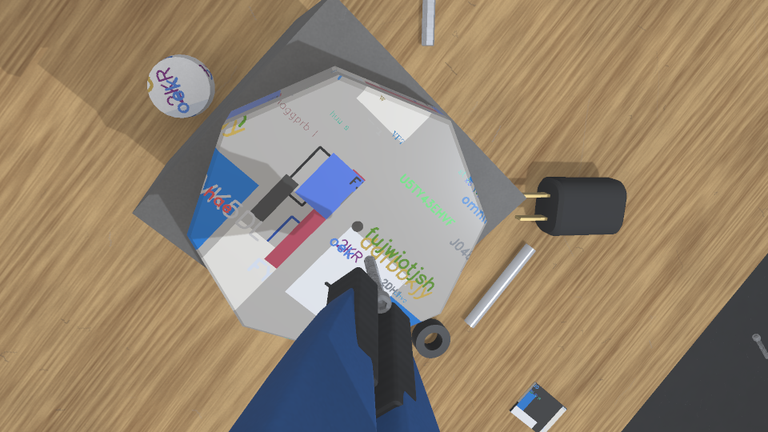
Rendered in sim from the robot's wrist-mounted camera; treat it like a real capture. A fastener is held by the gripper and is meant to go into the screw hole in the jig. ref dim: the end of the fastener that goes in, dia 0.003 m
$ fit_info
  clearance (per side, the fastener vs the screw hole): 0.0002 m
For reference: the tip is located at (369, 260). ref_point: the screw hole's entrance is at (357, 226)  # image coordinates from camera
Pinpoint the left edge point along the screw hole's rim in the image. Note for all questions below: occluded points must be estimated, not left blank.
(351, 227)
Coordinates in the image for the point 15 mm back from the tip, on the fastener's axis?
(377, 288)
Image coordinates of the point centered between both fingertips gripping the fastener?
(370, 303)
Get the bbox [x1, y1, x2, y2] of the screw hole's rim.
[351, 221, 363, 231]
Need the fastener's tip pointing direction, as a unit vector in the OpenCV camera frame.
[-0.14, -0.38, 0.92]
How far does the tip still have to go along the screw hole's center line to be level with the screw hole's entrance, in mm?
18.1 mm
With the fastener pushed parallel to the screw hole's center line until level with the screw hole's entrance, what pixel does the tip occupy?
(362, 232)
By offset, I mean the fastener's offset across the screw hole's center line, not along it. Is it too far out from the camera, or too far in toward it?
Too far out from the camera, 2.3 mm.
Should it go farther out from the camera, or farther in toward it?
Farther in toward the camera, 2.3 mm.
